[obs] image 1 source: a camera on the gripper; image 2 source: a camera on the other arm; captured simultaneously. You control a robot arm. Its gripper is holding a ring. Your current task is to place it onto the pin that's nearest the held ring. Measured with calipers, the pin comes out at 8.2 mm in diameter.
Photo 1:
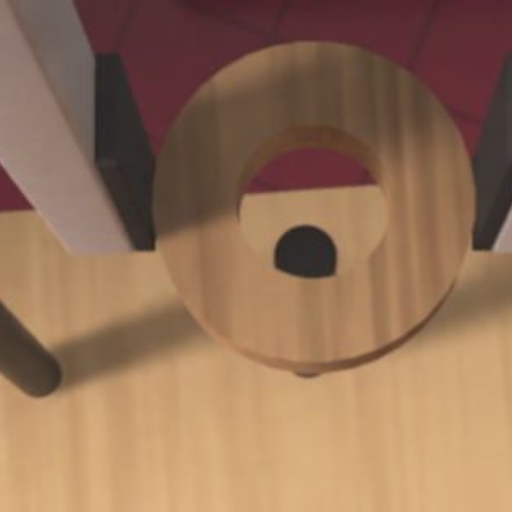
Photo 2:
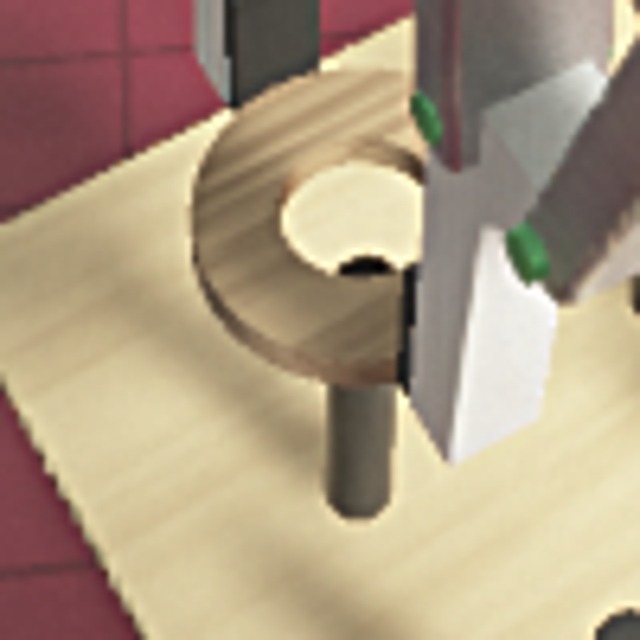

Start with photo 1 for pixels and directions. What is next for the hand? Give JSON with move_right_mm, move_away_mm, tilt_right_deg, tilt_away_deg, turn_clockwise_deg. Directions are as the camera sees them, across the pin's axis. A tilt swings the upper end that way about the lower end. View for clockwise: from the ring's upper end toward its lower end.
{"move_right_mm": -1.0, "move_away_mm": -0.5, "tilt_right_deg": 0, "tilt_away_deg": 0, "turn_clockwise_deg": 0}
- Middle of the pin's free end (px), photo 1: (305, 254)
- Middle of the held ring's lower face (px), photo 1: (313, 220)
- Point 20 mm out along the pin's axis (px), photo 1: (303, 172)
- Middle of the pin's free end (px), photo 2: (367, 284)
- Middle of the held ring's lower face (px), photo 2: (360, 232)
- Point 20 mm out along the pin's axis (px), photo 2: (372, 167)
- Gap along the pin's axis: 8.2 mm
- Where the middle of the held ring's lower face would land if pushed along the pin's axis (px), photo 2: (358, 278)
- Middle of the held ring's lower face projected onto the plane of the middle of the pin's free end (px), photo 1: (313, 251)
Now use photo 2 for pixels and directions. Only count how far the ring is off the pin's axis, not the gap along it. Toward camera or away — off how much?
0.6 mm away from the camera.
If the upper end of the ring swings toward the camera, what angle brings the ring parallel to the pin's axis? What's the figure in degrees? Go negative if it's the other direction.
0
